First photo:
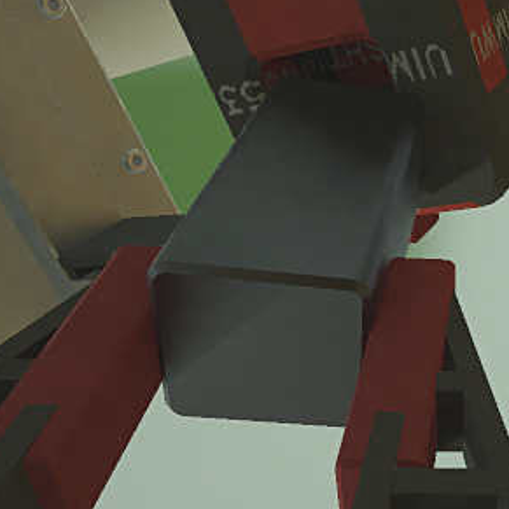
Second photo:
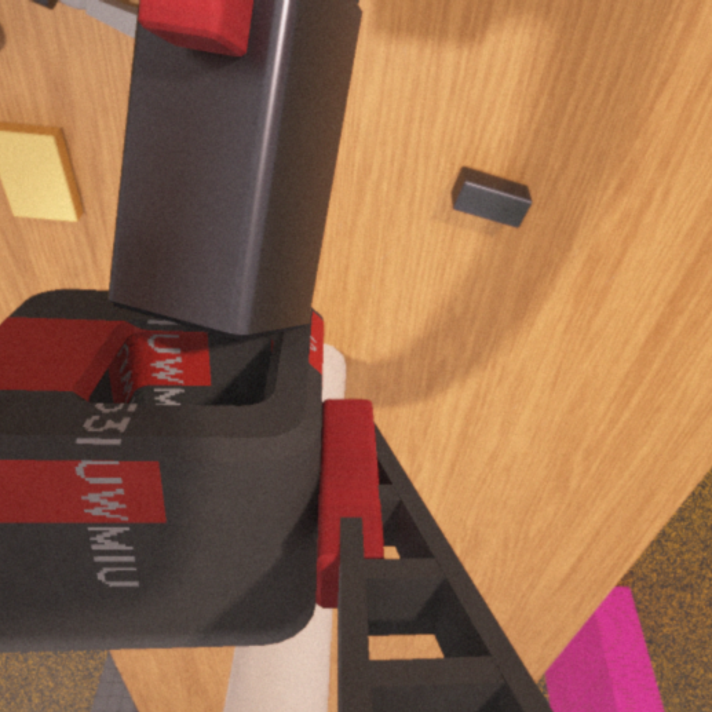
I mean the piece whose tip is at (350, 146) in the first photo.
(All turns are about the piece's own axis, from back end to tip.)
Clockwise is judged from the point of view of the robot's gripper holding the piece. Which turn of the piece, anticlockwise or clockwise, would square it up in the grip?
anticlockwise
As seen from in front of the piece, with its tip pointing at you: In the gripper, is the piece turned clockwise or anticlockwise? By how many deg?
anticlockwise, 4 degrees
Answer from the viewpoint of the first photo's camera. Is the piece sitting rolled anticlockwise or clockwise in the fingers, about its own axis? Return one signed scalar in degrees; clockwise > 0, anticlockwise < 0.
4
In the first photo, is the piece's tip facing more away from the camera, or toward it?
away
